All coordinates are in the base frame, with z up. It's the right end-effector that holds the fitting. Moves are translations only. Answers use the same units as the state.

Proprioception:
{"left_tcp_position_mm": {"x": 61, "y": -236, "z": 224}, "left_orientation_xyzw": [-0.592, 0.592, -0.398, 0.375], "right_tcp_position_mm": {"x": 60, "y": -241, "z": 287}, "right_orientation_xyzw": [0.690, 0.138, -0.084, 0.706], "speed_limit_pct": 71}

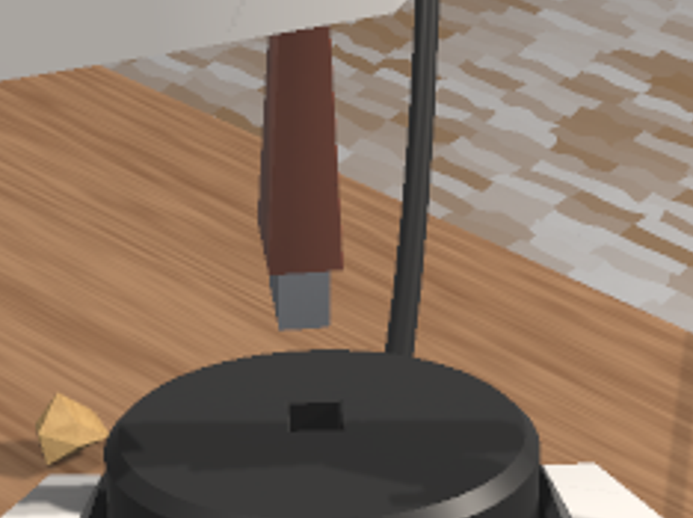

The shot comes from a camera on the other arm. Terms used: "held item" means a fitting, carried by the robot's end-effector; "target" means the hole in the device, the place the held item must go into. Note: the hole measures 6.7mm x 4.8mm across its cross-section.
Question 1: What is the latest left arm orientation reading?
[-0.592, 0.592, -0.398, 0.375]

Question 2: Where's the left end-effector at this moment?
{"x": 61, "y": -236, "z": 224}

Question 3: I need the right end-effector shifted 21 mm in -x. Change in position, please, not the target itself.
{"x": -21, "y": 0, "z": 0}
